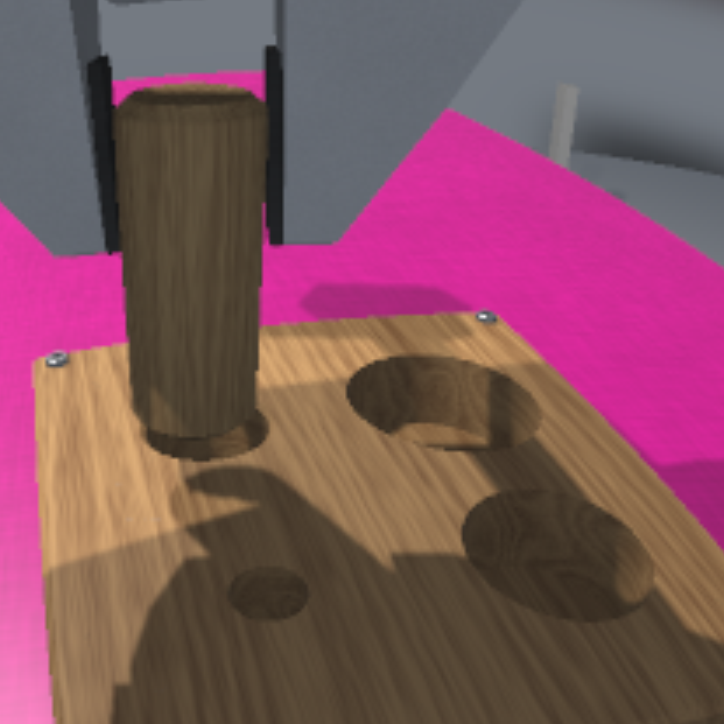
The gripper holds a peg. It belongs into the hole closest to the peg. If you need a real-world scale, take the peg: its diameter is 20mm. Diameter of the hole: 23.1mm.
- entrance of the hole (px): (206, 423)
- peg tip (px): (194, 411)
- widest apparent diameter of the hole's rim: 125 px
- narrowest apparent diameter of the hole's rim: 63 px
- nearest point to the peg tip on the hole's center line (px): (203, 370)
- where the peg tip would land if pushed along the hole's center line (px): (198, 468)
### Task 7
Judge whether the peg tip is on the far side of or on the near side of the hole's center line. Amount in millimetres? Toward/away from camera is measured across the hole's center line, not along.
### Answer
15 mm to the near side
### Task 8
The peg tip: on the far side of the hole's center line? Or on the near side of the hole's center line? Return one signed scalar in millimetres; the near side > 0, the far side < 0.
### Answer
15
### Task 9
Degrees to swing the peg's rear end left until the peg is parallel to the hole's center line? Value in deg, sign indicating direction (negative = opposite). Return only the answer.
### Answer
2
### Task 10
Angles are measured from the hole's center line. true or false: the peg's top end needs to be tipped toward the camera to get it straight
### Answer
false
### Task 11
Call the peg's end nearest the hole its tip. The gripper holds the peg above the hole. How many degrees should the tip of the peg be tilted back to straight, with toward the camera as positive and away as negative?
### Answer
+4°
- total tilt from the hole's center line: 4°
